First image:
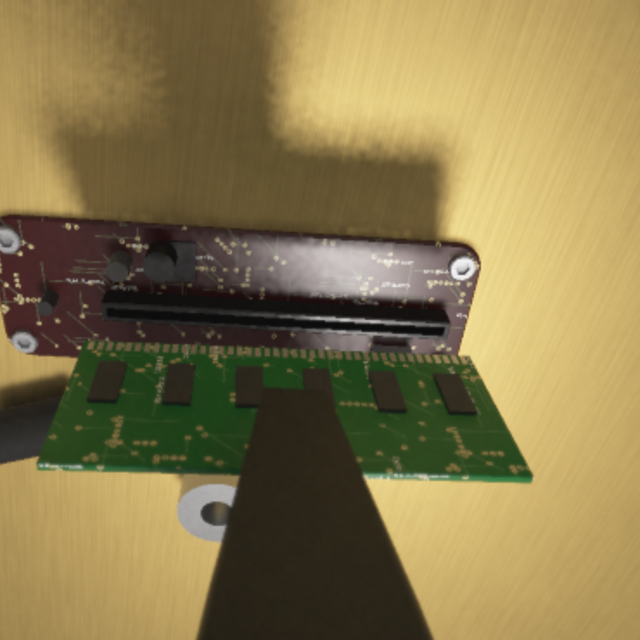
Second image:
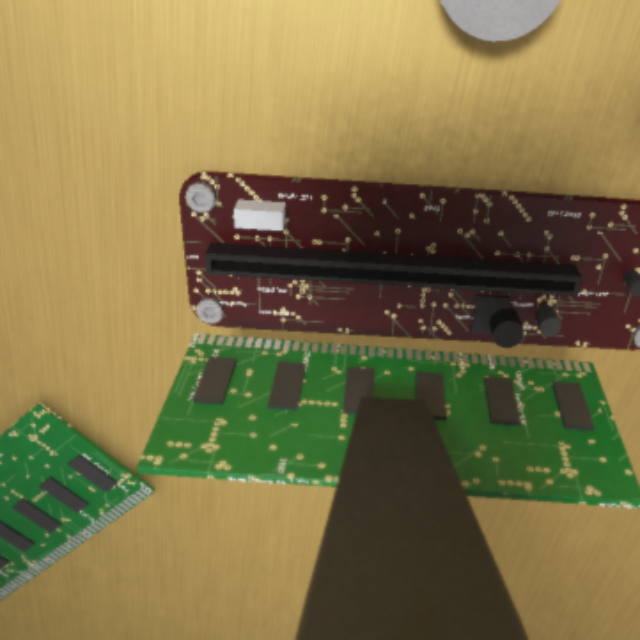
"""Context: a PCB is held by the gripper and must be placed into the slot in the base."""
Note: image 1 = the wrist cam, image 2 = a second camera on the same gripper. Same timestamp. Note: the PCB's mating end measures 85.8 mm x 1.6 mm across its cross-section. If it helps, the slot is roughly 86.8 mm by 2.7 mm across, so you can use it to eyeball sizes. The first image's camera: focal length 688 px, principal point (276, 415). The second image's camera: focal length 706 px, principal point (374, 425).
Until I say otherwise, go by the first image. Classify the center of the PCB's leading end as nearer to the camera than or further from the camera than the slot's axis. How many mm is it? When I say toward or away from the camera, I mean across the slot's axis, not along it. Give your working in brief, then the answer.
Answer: The first image: leading end at (280, 351), slot at (277, 322)
The second image: leading end at (394, 350), slot at (394, 276)
Let g be the gap along the axis, d the offset away from the first image's camera, and s the offset to the right in the first image
s ≈ 0.7 mm
In the first image it looks 6.4 mm out along the axis: 0.49 g + 0.87 d = 6.4
In the second image it looks 15.7 mm out along the axis: 0.42 g - 0.9 d - 0.06 s = 15.7
Solving: g = 24.1 mm, d = -6.2 mm
Final answer: 6.2 mm nearer

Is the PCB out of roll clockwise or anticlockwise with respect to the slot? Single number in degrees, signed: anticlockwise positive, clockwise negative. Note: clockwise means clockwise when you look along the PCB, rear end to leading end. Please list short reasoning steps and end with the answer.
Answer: Across its leading end, its midline runs from (94, 343) to (459, 358)
Matched to the slot, that would run from (94, 343) to (459, 358)
So it's rolled about 0°
Final answer: 0

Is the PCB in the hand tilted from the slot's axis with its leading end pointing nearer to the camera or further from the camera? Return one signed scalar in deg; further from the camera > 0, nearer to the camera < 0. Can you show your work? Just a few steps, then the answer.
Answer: If it were straight, the PCB would be seen about 32° from end-on
It's seen about 30° from end-on
Its rear end leans 32 - 30 = 2° nearer to the camera, so its leading end points further from the camera
Final answer: 2

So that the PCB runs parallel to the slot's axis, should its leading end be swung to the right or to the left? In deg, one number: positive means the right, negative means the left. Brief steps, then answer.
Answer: Leading end at (280, 351)
10 mm back along its center line: (282, 374)
If it were straight, that would be at (281, 375)
The difference has a component of 1.6 px to the right
At about 4.73 px/mm, that's 1.6 / 4.73 = 0.3 mm
Its rear end leans asin(0.3 / 10) = 2° that way, so its leading end points to the left
Final answer: 2
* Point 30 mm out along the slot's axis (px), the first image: (277, 388)
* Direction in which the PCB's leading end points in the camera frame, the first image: [-0.04, -0.57, 0.82]
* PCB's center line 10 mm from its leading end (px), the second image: (393, 377)
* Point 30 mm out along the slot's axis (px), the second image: (398, 339)
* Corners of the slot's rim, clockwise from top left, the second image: (215, 259), (571, 281), (569, 291), (215, 270)
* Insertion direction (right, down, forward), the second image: [0.00, -0.60, 0.80]
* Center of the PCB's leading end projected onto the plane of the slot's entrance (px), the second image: (391, 299)
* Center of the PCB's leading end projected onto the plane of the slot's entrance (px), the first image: (279, 300)

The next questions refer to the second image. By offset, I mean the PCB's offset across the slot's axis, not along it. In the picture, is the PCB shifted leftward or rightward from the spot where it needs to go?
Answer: It's shifted leftward.

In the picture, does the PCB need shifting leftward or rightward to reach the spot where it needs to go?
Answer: It needs shifting rightward.

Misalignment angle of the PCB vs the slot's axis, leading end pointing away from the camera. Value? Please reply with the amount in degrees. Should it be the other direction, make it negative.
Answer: -2

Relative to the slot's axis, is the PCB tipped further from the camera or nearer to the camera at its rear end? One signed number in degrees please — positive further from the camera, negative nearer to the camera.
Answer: 2
